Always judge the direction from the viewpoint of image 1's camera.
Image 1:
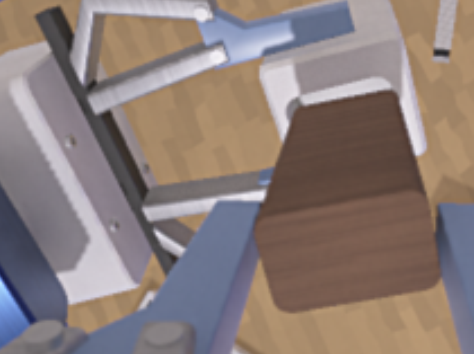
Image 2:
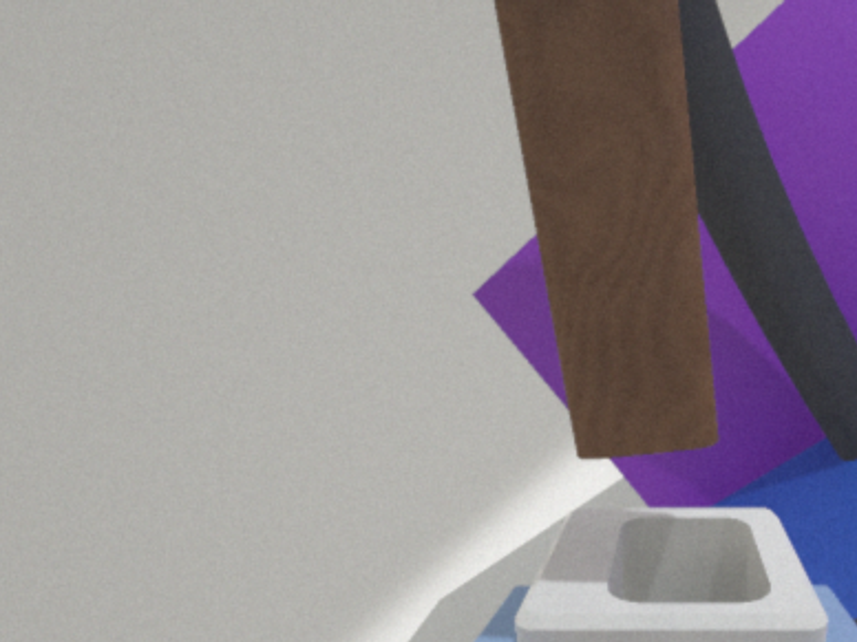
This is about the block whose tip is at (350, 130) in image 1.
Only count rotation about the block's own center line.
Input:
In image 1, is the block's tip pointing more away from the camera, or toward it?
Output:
away
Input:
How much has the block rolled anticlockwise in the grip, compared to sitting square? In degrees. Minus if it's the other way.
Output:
12
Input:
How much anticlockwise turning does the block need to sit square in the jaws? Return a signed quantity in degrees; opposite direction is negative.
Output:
-12
